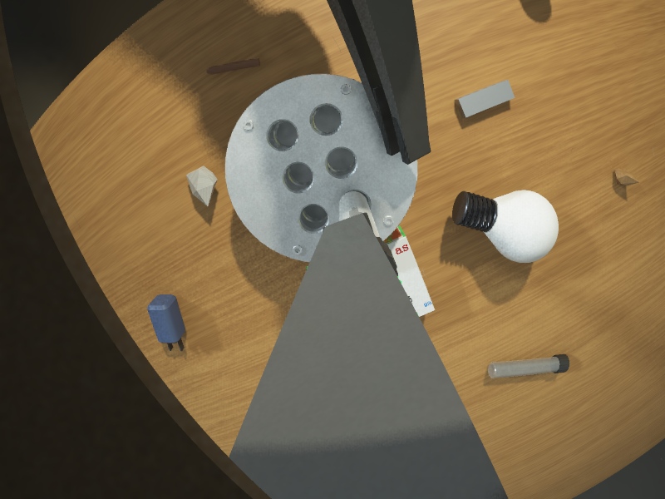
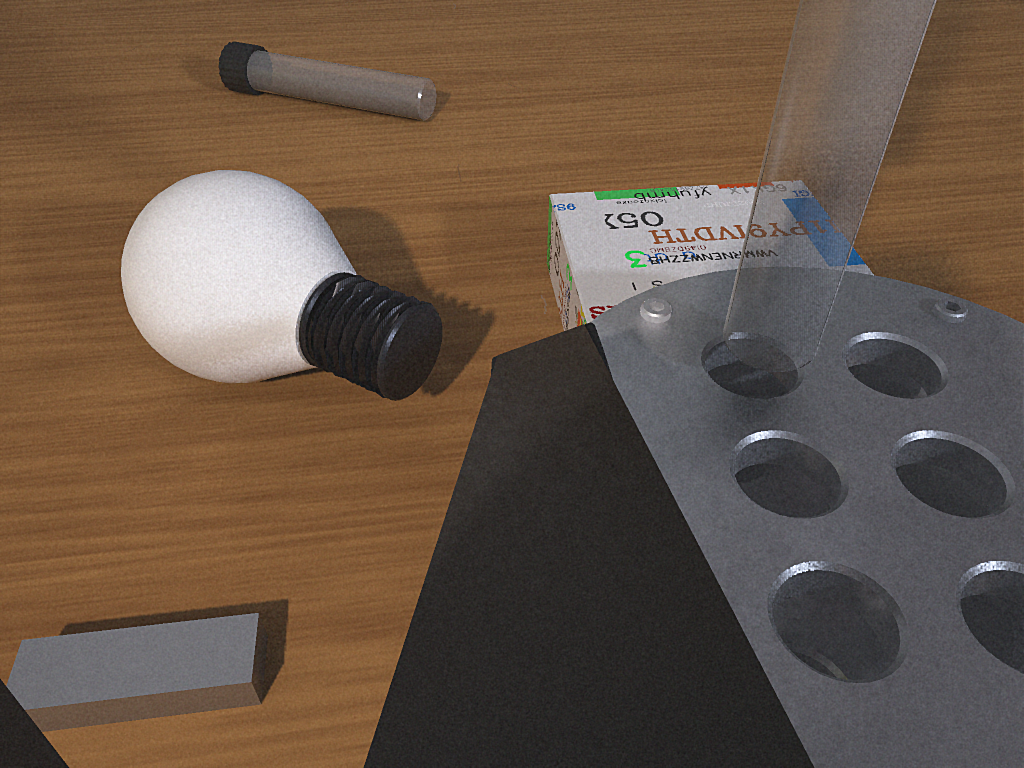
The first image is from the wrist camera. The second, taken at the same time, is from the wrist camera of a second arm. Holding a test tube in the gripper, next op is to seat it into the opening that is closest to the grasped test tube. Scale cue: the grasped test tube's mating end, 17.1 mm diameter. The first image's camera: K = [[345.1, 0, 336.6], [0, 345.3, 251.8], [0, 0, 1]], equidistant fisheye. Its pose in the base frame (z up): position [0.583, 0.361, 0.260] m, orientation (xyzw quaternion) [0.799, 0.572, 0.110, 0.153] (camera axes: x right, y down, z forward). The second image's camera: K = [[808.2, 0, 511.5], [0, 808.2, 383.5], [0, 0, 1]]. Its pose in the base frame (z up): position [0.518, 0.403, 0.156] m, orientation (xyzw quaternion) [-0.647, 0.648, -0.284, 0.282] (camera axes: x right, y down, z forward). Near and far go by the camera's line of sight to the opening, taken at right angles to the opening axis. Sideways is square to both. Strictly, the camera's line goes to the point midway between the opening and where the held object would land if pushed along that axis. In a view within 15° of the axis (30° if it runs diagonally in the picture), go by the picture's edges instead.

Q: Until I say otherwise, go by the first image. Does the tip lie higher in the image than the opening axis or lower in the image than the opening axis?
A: Higher
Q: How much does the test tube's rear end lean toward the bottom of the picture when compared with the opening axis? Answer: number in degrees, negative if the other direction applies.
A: 0
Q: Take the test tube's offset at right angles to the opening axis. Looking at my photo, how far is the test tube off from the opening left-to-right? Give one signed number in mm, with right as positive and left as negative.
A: -1.8 mm
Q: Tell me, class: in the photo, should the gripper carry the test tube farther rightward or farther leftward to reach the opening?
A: It should carry it farther rightward.
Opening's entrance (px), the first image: [355, 205]
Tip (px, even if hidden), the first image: [353, 204]
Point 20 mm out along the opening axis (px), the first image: [357, 213]
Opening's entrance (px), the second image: [752, 363]
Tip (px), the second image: [768, 344]
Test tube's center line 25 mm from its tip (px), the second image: [801, 228]
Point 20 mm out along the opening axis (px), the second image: [775, 279]
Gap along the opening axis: 6.8 mm
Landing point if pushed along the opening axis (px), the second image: [760, 371]
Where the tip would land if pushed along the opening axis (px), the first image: [352, 202]
